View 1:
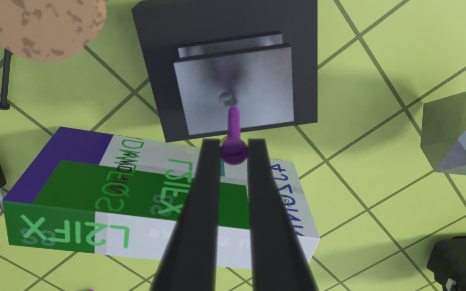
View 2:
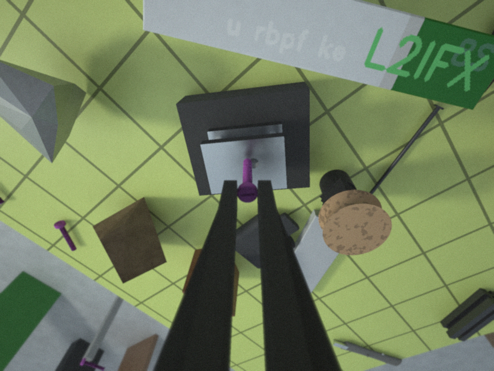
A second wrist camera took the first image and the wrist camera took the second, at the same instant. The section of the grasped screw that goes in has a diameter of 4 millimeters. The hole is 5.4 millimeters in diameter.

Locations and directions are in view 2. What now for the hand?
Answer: Swing the grasped screw's tail end 3° to the left, pivoting on its tip. Move the grasped screw 3 mm to the right and 2 mm further from the camera. Then slide it straight in.
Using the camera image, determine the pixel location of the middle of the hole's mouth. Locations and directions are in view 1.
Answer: (226, 99)
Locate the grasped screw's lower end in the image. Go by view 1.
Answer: (233, 111)
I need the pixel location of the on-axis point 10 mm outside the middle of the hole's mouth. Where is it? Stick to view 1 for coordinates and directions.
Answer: (227, 112)
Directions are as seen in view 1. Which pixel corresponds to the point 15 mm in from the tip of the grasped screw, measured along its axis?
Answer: (233, 132)
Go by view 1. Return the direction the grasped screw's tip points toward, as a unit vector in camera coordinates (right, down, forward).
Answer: [0.00, -0.52, 0.86]
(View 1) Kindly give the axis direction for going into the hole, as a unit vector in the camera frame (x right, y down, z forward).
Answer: [-0.05, -0.52, 0.85]
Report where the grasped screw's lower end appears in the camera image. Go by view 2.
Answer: (247, 162)
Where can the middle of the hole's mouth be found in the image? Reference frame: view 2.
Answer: (253, 163)
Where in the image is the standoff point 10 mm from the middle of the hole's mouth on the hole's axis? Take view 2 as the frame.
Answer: (252, 173)
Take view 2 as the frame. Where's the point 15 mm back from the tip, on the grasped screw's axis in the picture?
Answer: (247, 178)
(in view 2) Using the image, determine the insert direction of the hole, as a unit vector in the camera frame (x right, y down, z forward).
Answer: [0.05, -0.52, 0.85]
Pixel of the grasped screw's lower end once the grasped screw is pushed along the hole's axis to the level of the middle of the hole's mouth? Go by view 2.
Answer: (247, 158)
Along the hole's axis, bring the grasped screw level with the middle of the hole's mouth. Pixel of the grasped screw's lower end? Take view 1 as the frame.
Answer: (233, 106)
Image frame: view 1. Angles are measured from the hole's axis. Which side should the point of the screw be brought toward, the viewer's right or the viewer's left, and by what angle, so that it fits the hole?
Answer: The viewer's left, 3°
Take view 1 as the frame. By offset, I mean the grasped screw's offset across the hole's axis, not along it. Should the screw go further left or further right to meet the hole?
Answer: left
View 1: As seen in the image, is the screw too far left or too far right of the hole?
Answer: Too far right
